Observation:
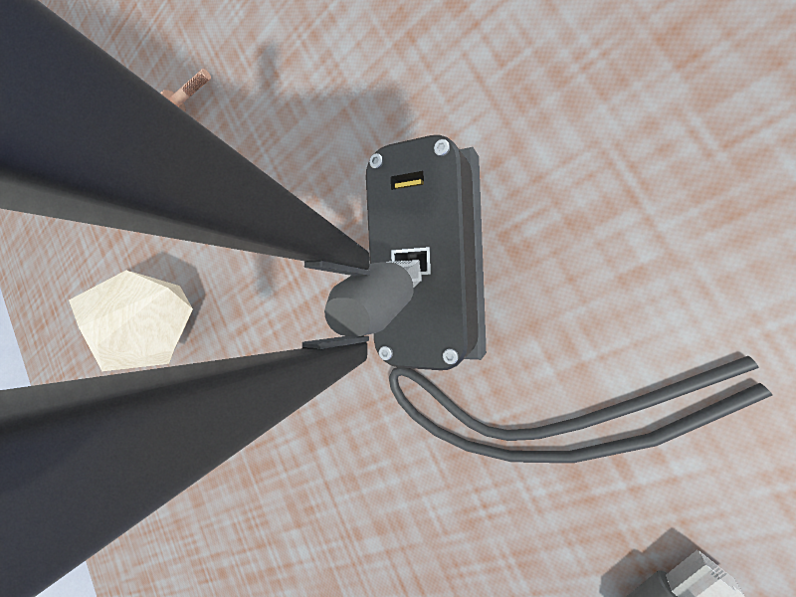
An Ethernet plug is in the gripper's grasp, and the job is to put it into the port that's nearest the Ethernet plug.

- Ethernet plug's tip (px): (404, 270)
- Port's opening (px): (410, 262)
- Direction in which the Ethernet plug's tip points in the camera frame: [0.38, -0.34, 0.86]
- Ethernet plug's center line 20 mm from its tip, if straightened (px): (376, 270)
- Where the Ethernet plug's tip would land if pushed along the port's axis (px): (410, 270)
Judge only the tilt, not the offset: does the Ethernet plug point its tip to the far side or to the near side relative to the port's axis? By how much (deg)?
1° to the far side
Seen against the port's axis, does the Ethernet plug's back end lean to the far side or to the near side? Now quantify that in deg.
1° to the near side
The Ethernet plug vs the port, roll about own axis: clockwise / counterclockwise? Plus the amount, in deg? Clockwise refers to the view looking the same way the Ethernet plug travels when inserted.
1° clockwise
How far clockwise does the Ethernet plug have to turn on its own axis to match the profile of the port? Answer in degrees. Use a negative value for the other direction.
-1
